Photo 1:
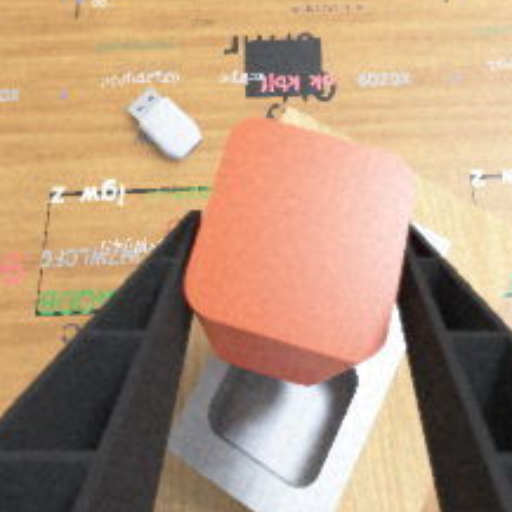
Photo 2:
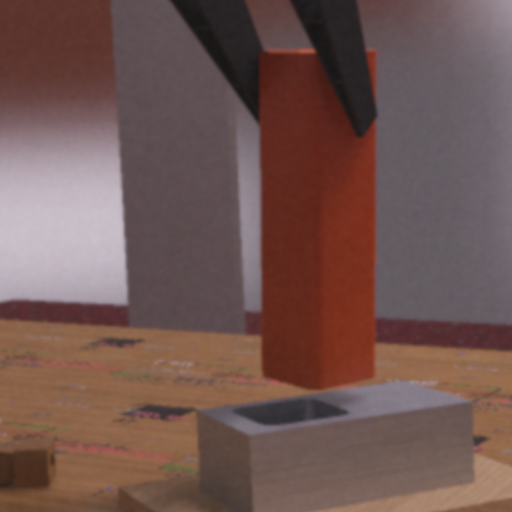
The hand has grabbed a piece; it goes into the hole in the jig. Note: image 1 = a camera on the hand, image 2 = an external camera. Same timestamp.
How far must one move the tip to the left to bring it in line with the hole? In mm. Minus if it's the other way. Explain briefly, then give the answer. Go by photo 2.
Tip at [318, 375], hole at [289, 411]
Gap along the axis ≈ 10.7 mm
Pushed straight in, it lands at [319, 400]
Its miss has a component of 29.9 px to the right
Scale that way ≈ 2.37 px/mm
Offset = 29.9 / 2.37 = 12.6 mm
=> 12.6
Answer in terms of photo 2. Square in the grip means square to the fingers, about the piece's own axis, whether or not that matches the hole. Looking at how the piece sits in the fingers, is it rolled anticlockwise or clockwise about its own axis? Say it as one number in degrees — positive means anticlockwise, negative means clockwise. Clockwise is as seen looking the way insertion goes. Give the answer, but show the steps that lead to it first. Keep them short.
Across its tip, its midline runs from [284, 383] to [351, 368]
Square in the fingers, that would run from [293, 385] to [342, 366]
So it's rolled about 15° clockwise
=> -15
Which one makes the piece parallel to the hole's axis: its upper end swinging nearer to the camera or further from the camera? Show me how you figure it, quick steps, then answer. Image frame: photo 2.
If it were straight, the piece would be seen about 79° from end-on
It's seen about 76° from end-on
Its upper end leans 79 - 76 = 3° nearer to the camera, so its tip points further from the camera
=> Further
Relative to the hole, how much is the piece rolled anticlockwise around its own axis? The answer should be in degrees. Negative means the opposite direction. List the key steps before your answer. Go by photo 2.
Across its tip, its midline runs from [284, 383] to [351, 368]
Matched to the hole, that would run from [278, 380] to [357, 370]
So it's rolled about 15° anticlockwise
=> 15
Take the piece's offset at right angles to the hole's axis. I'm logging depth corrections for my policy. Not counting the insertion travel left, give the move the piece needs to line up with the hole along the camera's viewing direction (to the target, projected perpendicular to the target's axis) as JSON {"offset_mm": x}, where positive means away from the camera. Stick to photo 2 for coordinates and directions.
{"offset_mm": -20.6}
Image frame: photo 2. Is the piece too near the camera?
No
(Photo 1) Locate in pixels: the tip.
[278, 311]
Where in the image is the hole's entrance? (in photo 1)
[283, 396]
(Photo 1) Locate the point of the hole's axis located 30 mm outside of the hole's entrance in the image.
[281, 391]
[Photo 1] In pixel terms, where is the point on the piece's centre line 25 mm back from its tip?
[281, 302]
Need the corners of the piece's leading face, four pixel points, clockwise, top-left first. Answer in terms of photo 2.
[255, 374], [322, 360], [381, 376], [314, 391]
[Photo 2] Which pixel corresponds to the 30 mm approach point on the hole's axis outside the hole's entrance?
[286, 340]
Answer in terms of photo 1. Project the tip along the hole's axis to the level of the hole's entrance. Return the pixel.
[279, 315]
